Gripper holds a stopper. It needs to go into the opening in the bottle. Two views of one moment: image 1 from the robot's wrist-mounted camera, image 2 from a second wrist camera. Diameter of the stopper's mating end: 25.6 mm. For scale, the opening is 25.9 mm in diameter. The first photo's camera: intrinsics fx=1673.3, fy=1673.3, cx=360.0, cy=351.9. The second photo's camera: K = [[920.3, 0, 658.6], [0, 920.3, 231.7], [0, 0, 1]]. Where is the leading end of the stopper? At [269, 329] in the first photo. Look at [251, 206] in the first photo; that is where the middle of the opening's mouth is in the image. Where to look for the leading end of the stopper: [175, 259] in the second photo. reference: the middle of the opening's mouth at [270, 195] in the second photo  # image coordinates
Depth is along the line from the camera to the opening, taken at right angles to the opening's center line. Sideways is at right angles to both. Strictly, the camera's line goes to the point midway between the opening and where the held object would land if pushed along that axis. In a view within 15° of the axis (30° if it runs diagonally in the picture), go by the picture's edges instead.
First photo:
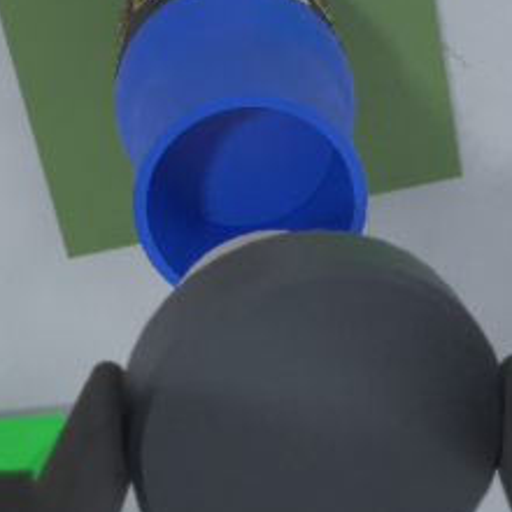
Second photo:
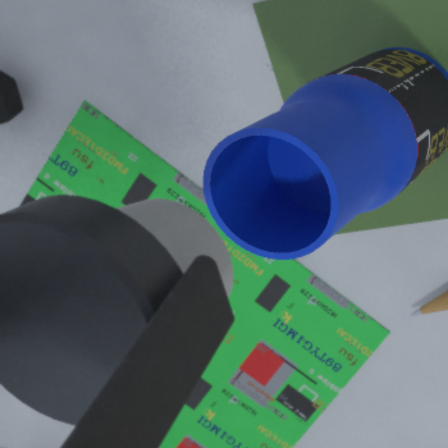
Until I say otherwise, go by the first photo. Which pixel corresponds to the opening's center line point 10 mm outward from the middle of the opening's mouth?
[255, 238]
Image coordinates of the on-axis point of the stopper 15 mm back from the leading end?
[299, 392]
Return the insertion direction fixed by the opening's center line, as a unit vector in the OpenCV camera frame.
[-0.11, -0.45, 0.89]
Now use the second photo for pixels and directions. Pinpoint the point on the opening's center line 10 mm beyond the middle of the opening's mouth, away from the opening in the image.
[246, 211]
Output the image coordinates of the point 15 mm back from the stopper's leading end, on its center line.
[110, 296]
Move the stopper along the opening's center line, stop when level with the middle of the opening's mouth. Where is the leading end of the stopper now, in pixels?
[270, 195]
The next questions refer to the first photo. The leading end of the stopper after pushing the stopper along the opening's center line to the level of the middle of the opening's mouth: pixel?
[250, 206]
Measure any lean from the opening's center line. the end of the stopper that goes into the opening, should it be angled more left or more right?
right
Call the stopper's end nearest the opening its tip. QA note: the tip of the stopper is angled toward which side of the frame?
Left
